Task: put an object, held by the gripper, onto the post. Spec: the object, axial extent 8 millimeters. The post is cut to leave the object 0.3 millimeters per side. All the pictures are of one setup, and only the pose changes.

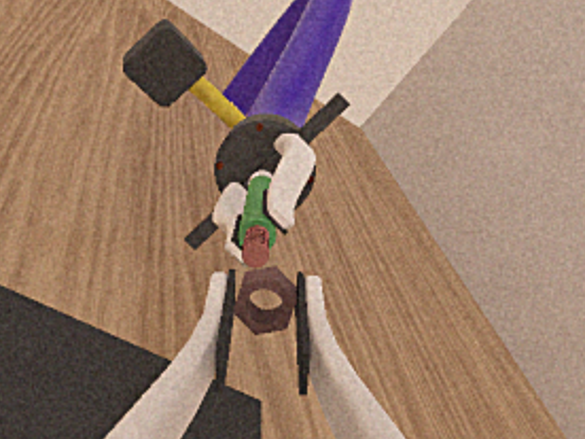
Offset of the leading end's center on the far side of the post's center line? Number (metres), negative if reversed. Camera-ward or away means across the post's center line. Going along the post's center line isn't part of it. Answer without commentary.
-0.0005
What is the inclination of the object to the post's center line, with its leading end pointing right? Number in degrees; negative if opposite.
4

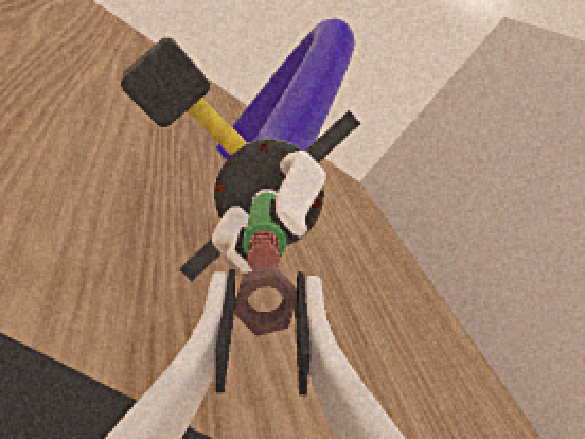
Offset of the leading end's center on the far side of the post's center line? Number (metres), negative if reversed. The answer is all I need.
0.0094
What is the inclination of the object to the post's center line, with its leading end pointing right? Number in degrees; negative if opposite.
-3
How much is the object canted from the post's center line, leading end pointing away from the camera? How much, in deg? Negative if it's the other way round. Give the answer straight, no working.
-1

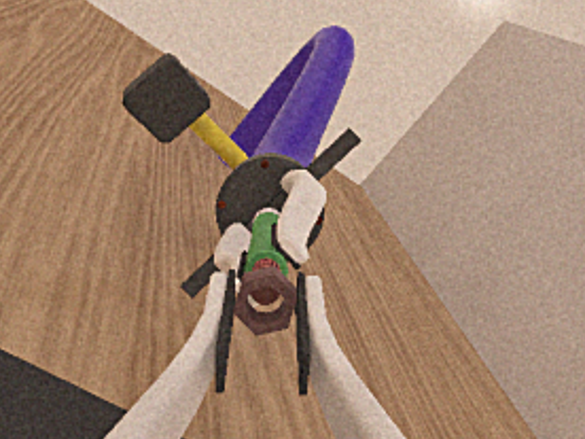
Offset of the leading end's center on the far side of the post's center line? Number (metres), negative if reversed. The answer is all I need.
-0.0001
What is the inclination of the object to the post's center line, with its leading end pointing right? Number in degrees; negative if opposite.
0
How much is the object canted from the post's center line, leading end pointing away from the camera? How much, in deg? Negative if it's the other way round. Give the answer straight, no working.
0

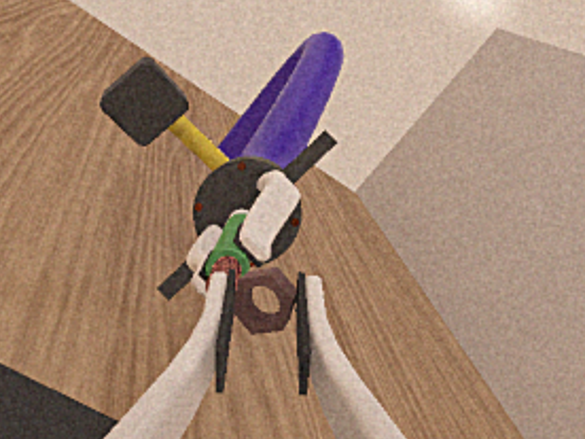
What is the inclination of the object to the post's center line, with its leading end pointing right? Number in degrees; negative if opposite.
15

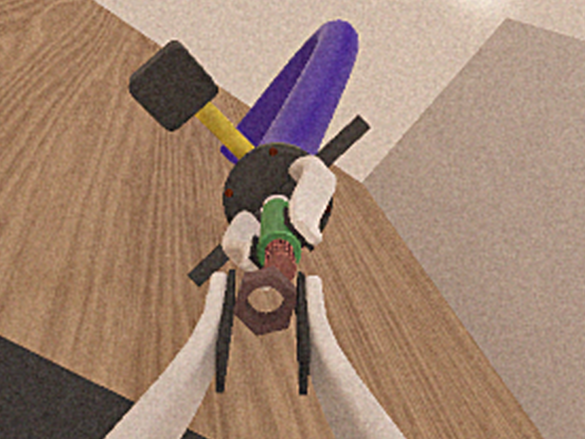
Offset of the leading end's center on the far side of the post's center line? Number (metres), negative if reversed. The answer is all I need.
0.0072
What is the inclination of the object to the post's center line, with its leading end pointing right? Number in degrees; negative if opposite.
0
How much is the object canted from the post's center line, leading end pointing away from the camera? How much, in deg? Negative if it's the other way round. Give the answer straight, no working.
0

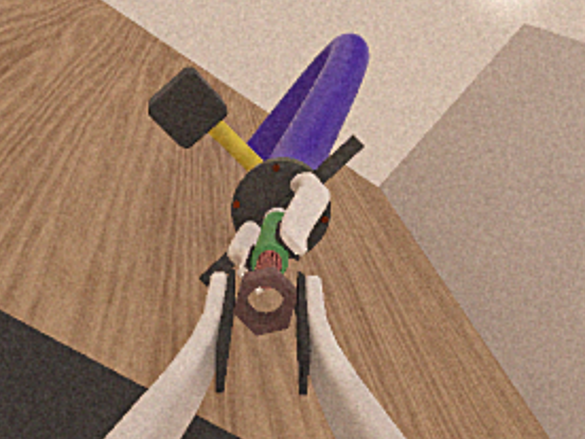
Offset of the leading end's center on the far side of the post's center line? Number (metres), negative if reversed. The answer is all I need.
-0.0043
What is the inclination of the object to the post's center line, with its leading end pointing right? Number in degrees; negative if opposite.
-3
